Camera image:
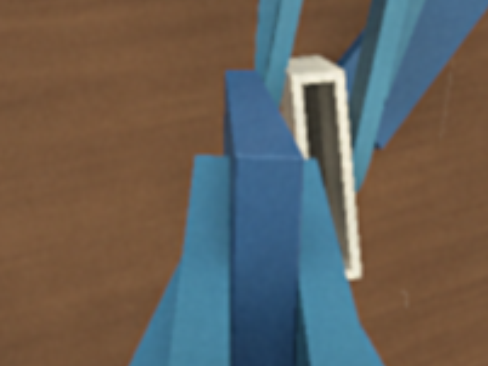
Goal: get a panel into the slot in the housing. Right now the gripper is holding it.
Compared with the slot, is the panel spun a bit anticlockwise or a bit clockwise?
clockwise
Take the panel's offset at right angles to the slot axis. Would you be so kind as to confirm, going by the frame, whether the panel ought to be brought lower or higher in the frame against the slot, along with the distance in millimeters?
Lower, 2 mm
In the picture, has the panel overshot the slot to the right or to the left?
It has overshot to the left.
